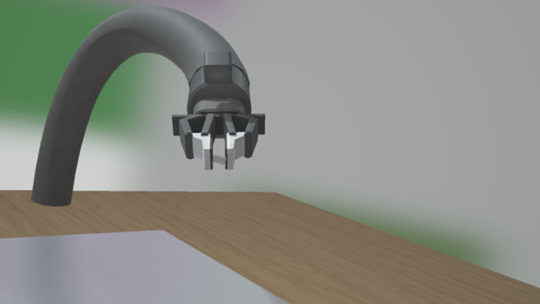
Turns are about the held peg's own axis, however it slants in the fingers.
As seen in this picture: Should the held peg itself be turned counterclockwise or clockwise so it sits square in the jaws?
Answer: Counterclockwise

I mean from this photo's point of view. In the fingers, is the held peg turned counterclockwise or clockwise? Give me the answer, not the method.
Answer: Clockwise

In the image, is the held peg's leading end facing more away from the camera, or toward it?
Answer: Toward

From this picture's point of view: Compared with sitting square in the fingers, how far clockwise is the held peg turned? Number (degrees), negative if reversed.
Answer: 19

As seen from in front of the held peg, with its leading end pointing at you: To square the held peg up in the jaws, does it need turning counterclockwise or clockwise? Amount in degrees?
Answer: 19 degrees counterclockwise
